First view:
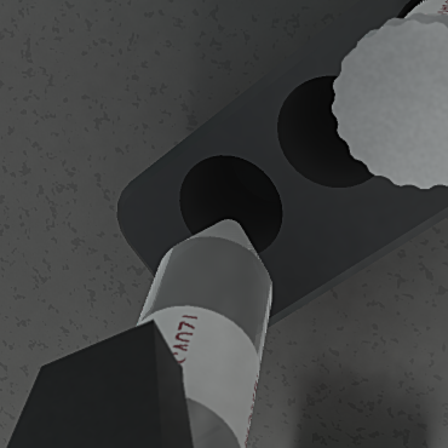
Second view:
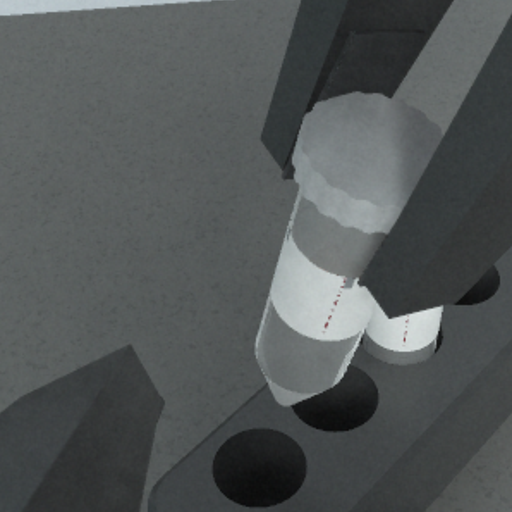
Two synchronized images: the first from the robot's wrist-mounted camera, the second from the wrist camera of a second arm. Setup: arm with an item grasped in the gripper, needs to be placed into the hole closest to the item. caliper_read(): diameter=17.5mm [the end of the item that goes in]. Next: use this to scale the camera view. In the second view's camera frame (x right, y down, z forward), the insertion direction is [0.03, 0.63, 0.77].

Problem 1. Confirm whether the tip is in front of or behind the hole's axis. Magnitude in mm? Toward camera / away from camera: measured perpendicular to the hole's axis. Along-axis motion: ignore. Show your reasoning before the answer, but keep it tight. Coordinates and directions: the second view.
The second view: tip at [285, 396], hole at [259, 466]
The first view: tip at [229, 230], hole at [229, 207]
Let g be the gap along the axis, d the offset away from the second view's camera, and s the offset to the right in the second view
s ≈ 5.9 mm
In the second view it looks 13.5 mm out along the axis: 0.55 g + 0.83 d - 0.02 s = 13.5
In the first view it looks 2.9 mm out along the axis: 0.48 g - 0.73 d - 0.49 s = 2.9
Solving: g = 18.4 mm, d = 4.2 mm
Final answer: Behind, 4.2 mm
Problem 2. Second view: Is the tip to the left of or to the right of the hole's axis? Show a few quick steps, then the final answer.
Tip at [285, 396], hole at [259, 466]
Gap along the axis ≈ 18.2 mm
Pushed straight in, it lands at [286, 449]
Its miss has a component of 27.8 px to the right
Scale that way ≈ 4.67 px/mm
Offset = 27.8 / 4.67 = 6.0 mm
Final answer: Right
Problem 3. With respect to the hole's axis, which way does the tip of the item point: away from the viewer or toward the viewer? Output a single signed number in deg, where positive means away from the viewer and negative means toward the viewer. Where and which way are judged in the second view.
8
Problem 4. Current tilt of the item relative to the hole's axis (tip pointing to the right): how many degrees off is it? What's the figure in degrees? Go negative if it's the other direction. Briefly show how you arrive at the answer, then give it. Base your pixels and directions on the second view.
Tip at [285, 396]
50 mm back along its center line: [348, 228]
If it were straight, that would be at [280, 196]
The difference has a component of 64.9 px to the right
At about 6.54 px/mm, that's 64.9 / 6.54 = 9.9 mm
Its tail end leans asin(9.9 / 50) = 11° that way, so its tip points to the left
Final answer: -11
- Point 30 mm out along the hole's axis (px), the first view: [166, 274]
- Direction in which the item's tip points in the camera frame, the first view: [0.21, -0.40, 0.89]
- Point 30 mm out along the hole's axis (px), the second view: [253, 376]
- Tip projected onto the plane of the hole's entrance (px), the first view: [262, 193]
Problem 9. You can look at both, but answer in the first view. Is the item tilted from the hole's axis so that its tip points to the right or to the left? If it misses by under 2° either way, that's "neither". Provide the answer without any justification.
Left
